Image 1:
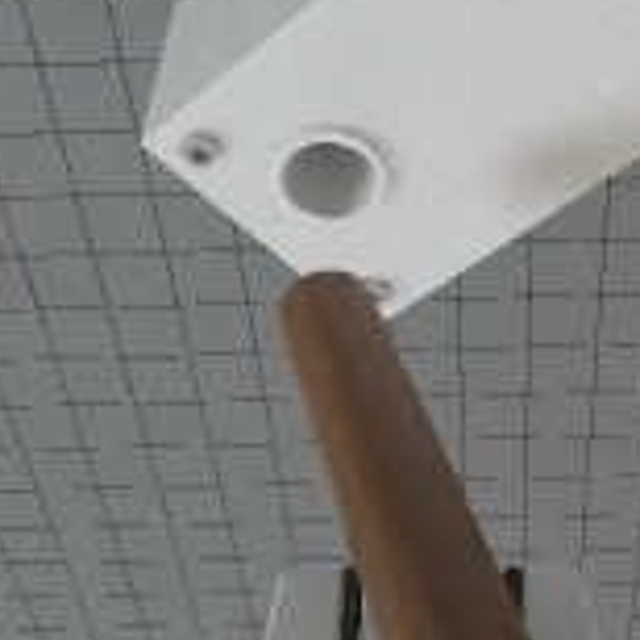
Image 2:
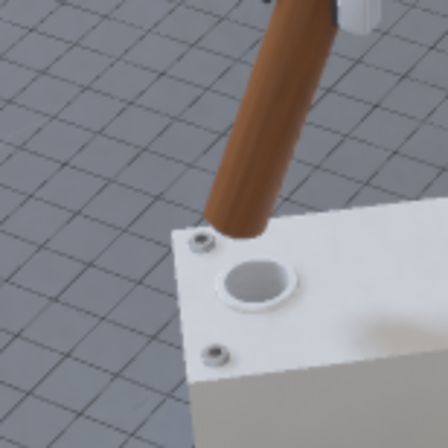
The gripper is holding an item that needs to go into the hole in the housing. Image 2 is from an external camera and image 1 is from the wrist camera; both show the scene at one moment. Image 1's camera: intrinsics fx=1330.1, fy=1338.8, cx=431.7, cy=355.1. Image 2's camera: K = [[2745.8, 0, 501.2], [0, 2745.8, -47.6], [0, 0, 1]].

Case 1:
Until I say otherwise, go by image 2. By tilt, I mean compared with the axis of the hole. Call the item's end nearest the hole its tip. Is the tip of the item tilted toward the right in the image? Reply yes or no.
no
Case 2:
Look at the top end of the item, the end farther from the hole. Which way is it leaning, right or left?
Right
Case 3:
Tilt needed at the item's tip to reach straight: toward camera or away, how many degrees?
Away, 3°
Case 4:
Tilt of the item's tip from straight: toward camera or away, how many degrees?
Toward, 3°
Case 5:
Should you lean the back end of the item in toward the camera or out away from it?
toward
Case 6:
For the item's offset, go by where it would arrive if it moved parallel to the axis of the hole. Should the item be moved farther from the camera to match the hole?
Yes
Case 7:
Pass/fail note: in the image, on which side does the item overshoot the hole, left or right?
Left
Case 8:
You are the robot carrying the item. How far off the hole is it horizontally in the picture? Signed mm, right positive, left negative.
-3.4 mm
